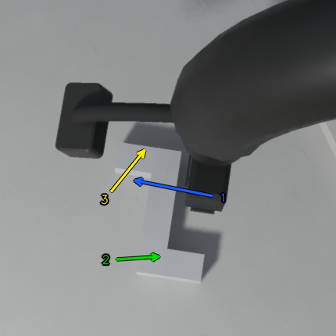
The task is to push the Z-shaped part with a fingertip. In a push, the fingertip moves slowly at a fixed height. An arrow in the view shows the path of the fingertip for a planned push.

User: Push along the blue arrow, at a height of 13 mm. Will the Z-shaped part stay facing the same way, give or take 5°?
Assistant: No
